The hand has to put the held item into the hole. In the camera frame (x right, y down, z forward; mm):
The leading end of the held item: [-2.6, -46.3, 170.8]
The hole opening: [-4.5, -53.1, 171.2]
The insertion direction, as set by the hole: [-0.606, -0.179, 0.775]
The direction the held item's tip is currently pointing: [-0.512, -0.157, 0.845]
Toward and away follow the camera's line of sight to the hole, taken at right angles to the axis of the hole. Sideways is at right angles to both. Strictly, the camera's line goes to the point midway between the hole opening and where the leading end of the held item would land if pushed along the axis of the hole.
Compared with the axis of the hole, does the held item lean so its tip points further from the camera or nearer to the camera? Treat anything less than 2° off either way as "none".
further
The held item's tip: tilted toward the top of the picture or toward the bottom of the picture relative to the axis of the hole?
down
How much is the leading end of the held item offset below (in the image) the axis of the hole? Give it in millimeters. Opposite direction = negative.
7
